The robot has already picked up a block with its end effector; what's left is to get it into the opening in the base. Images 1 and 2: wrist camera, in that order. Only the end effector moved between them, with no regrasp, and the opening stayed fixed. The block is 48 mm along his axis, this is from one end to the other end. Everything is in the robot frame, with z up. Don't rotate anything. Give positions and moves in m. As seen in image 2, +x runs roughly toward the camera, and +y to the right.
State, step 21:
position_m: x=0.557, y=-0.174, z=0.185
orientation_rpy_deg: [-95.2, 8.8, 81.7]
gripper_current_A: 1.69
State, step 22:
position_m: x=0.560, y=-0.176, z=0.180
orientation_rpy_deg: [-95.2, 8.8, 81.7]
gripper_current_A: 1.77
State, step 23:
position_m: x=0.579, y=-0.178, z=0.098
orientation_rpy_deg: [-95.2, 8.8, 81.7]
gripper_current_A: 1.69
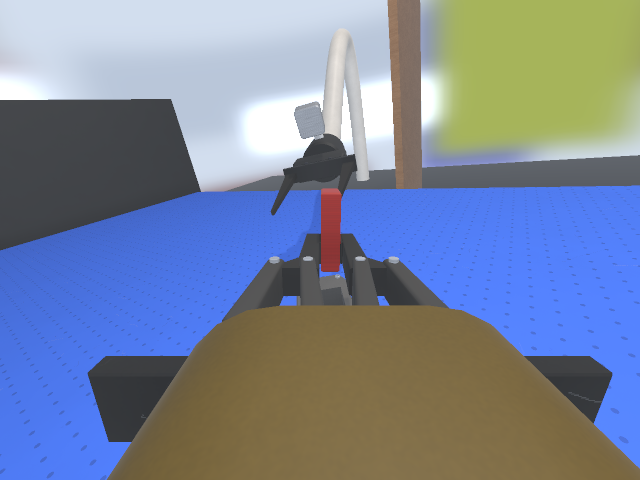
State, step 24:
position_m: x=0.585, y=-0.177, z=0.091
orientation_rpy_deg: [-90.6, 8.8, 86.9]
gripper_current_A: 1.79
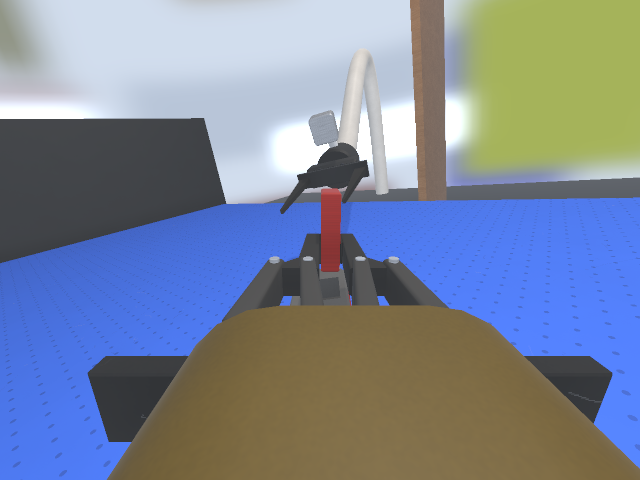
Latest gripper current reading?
1.79 A
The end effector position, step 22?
x=0.560, y=-0.176, z=0.180
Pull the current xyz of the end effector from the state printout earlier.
x=0.585, y=-0.177, z=0.091
